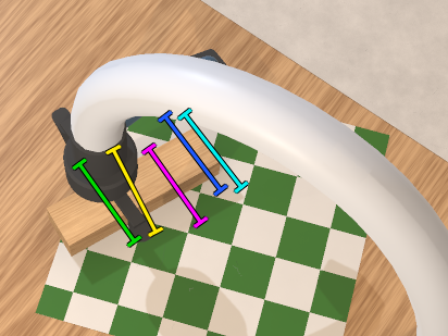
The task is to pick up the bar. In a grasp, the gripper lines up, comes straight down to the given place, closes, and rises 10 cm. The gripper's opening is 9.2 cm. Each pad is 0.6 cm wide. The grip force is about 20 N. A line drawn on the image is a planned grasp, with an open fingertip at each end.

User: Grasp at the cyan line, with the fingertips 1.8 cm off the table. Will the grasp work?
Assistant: No
